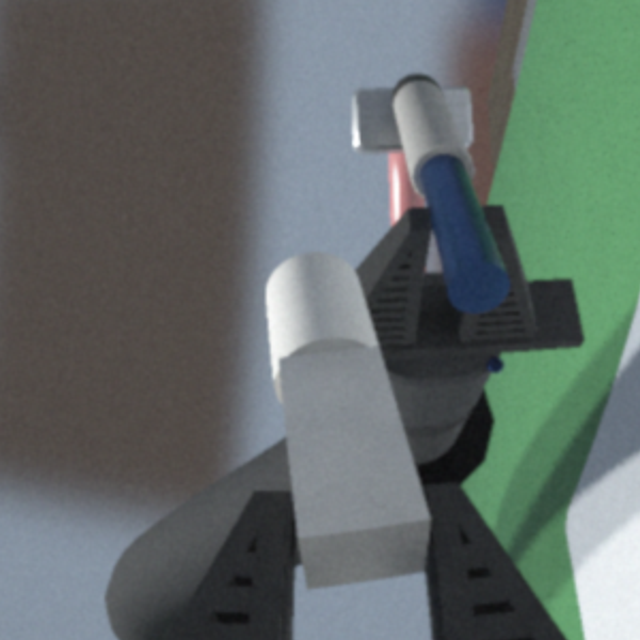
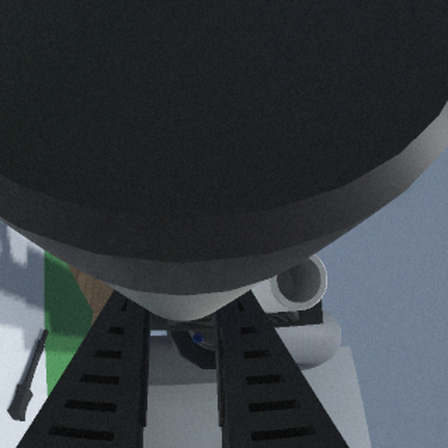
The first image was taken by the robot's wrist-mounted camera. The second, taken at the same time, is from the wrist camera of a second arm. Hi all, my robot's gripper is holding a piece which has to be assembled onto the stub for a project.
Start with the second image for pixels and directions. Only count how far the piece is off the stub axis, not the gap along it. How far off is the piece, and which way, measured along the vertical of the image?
3.0 mm toward the top

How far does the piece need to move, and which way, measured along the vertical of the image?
3.0 mm toward the bottom

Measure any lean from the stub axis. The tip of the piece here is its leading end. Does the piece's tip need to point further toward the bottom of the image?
No

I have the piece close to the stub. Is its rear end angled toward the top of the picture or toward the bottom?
Top

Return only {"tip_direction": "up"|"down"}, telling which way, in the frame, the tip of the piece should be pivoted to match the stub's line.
{"tip_direction": "up"}

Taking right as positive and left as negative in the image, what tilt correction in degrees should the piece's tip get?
-8°

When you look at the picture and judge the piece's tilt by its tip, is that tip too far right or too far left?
The tip is too far right.

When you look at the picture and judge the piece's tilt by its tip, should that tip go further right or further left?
The tip should go further left.

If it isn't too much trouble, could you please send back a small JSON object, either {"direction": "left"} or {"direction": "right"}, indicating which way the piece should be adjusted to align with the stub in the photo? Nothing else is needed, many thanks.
{"direction": "left"}

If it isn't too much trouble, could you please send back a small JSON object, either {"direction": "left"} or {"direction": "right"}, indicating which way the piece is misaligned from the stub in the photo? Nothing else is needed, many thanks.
{"direction": "right"}

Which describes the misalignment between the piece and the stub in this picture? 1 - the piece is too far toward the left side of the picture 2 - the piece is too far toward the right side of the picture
2
